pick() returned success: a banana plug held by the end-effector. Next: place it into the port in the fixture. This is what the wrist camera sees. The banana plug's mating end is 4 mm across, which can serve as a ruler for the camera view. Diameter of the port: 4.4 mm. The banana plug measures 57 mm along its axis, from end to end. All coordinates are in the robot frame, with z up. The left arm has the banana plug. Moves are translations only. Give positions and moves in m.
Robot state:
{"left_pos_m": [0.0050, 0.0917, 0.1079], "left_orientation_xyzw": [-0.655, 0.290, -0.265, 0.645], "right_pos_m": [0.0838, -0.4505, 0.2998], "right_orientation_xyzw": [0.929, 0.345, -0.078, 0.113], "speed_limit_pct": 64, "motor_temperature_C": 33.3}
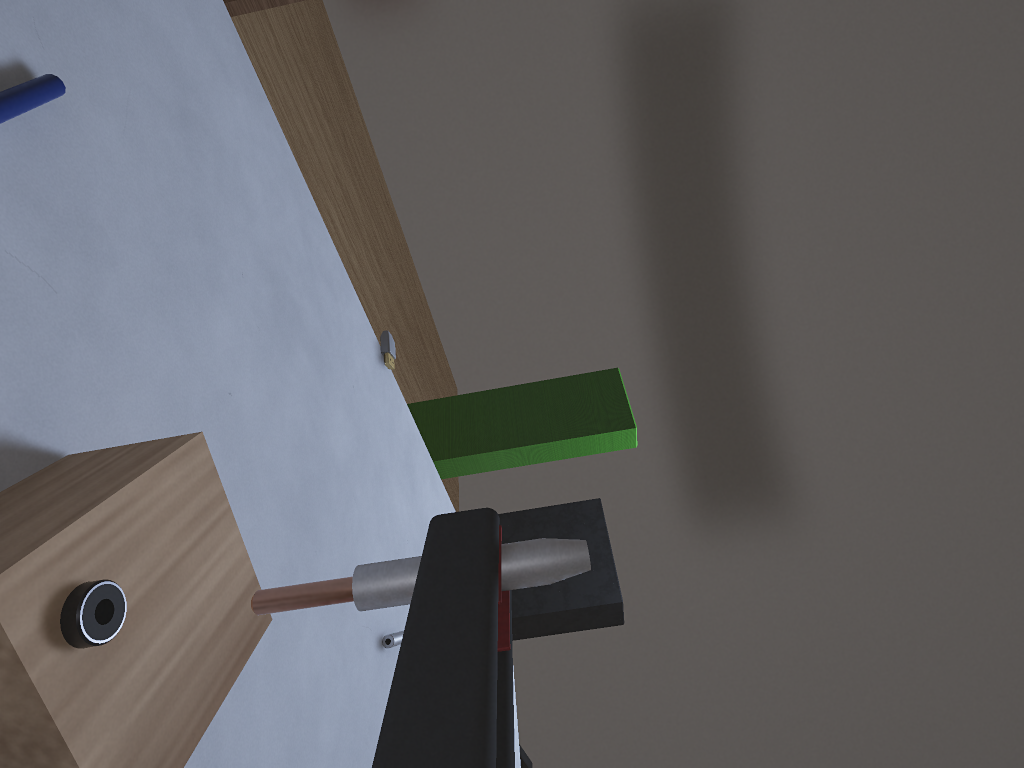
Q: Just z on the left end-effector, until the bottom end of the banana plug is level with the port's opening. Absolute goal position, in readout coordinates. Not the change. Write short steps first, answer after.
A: Now at [0.0050, 0.0917, 0.1079]
Move by [0.0000, 0.0000, -0.0313]
x: 0.0050 + 0.0000 = 0.0050
y: 0.0917 + 0.0000 = 0.0917
z: 0.1079 - 0.0313 = 0.0766
Answer: [0.0050, 0.0917, 0.0766]
